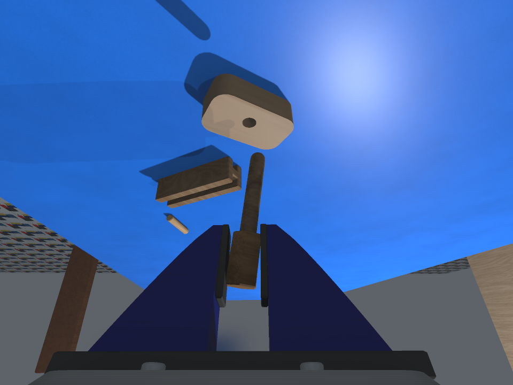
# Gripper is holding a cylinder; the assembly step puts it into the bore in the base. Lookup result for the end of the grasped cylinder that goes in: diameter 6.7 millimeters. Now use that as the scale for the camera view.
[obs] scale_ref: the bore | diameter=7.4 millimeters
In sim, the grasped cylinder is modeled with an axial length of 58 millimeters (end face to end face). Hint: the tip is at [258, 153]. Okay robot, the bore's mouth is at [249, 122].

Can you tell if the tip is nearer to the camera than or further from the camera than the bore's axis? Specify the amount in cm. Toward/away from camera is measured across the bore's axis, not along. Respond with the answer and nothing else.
nearer, 0.66 cm
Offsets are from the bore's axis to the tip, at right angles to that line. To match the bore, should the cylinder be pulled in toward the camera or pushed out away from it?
Pushed out
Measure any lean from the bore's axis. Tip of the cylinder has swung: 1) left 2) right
2
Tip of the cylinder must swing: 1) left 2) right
1
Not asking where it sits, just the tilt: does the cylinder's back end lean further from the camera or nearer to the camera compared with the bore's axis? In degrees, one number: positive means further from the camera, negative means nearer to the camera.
1
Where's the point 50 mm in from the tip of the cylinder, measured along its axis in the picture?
[243, 264]
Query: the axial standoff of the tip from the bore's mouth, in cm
2.49 cm
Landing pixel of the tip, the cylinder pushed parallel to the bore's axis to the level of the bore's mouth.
[257, 113]
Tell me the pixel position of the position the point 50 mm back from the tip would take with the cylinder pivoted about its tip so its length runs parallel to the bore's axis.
[262, 264]
